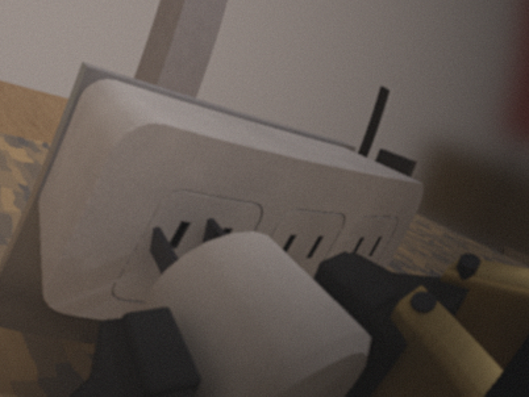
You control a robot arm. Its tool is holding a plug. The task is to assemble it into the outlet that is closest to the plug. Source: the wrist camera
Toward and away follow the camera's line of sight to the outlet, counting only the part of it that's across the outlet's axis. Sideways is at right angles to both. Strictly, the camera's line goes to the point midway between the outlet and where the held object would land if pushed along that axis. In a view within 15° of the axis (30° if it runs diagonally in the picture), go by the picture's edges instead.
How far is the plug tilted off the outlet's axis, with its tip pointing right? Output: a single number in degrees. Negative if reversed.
0.0

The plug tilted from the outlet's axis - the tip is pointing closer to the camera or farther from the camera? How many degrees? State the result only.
0.0°

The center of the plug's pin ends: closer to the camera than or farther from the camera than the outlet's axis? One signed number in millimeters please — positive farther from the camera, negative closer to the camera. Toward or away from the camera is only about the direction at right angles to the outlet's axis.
-6

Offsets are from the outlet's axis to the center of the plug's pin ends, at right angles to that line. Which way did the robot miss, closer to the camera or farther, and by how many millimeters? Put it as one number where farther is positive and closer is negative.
-6 mm

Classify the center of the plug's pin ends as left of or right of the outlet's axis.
left

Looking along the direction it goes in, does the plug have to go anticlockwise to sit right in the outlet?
No

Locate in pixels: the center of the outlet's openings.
[190, 255]

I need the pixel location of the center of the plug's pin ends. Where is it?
[177, 251]

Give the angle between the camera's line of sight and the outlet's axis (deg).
44.7

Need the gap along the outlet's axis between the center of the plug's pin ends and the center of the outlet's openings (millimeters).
2

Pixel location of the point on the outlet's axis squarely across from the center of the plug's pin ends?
[194, 260]

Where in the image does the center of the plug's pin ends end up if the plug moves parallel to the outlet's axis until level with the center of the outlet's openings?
[174, 246]
